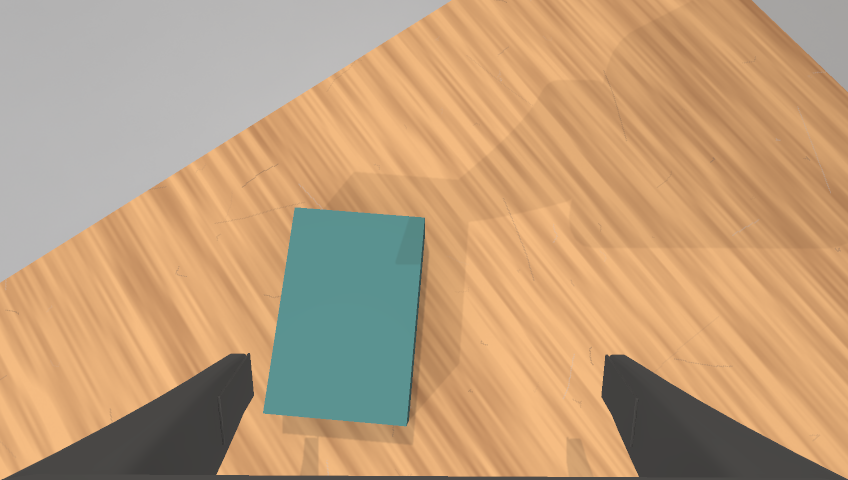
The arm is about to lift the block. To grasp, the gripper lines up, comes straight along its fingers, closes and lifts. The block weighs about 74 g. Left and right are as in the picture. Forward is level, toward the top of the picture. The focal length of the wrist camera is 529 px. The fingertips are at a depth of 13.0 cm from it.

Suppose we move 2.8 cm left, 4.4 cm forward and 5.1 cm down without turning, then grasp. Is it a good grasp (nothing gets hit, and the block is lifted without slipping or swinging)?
Yes.

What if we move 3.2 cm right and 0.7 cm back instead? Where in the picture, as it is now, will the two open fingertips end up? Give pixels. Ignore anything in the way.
(383, 406) and (740, 407)

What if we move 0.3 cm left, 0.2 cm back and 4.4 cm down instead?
(287, 382) and (551, 383)

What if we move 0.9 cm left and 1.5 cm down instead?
(238, 375) and (553, 376)

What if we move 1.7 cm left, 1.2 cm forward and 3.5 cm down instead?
(235, 334) and (508, 335)

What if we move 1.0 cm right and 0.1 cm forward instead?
(292, 369) and (642, 370)
